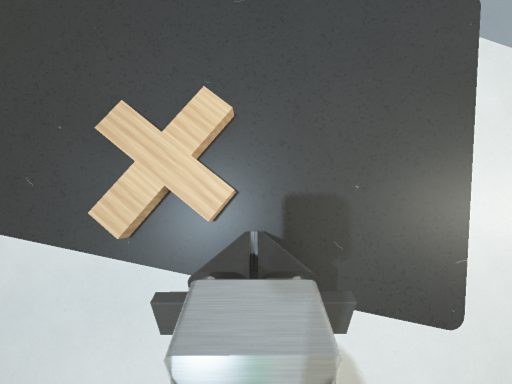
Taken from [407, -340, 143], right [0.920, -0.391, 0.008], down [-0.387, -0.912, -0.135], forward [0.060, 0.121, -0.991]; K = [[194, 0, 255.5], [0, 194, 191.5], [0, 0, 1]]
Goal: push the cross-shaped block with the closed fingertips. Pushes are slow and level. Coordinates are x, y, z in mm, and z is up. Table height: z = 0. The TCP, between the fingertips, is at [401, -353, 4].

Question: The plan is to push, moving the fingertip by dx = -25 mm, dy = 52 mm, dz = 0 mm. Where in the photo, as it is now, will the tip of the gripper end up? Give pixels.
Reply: [194, 185]

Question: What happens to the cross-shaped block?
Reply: It slides along with almost no turn.
